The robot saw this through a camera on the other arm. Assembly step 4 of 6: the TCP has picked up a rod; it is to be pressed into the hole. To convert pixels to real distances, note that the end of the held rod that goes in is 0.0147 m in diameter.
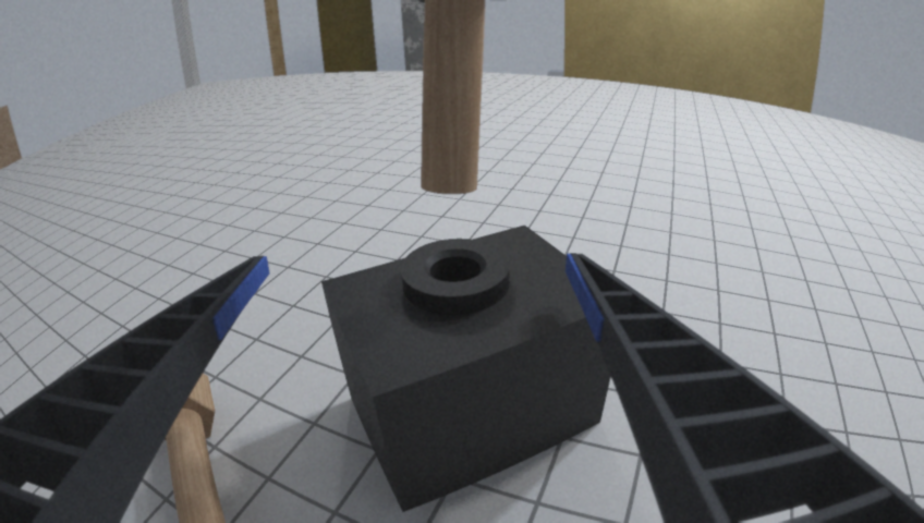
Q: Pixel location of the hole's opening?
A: x=454, y=264
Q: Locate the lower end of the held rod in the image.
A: x=449, y=187
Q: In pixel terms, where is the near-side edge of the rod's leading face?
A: x=449, y=194
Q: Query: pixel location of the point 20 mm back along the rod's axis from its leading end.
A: x=451, y=110
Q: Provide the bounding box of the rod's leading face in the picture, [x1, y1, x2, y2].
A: [420, 180, 477, 194]
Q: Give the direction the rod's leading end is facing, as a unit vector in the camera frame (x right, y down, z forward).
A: [-0.04, 0.92, 0.39]
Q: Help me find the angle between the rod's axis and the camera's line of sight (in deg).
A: 75.6
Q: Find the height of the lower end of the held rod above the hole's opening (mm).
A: 27.2
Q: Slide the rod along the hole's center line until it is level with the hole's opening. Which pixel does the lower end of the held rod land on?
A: x=454, y=275
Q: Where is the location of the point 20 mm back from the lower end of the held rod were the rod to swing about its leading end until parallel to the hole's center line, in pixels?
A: x=444, y=112
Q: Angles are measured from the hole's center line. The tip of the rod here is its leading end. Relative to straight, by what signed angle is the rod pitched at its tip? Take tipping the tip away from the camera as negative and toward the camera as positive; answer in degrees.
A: +8.0°
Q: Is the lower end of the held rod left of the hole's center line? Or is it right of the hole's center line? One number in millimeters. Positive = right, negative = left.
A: -0.4
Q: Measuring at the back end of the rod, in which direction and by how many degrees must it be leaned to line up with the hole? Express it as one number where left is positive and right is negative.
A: +4.8°
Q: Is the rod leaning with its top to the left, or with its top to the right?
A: Top to the right
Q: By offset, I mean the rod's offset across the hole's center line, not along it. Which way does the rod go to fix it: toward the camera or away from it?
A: Away from the camera, 5.8 mm.
